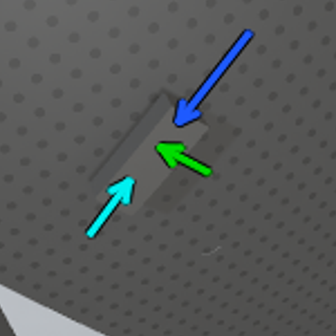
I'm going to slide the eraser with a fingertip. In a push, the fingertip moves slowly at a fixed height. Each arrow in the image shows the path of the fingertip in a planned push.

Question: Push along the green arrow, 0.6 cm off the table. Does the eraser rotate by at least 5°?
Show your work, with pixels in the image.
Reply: The push goes from [207, 172] to [161, 147].
In the image, it goes mostly left.
The center of mass is at [148, 156].
The push's line passes above the center of mass.
Pushing left, above the center of mass, turns it counterclockwise.
Answer: Yes.
